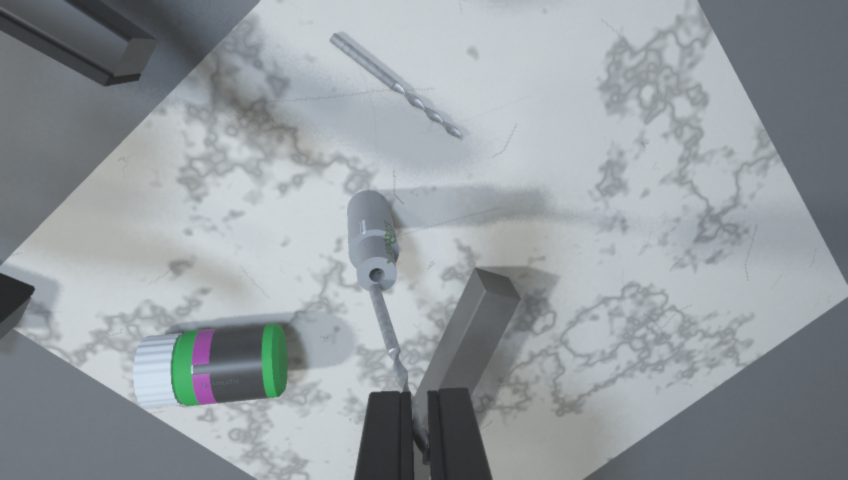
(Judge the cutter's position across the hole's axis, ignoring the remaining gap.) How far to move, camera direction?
2.9 mm toward the camera.
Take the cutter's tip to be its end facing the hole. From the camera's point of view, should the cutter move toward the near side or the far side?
Toward the near side.
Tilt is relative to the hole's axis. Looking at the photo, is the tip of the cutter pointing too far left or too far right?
It's pointing too far left.
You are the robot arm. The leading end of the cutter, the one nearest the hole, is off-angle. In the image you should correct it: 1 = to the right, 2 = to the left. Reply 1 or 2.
1
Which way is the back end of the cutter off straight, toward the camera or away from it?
Away from the camera, by 14°.
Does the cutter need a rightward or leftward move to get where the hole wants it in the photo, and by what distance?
Rightward, 1.3 mm
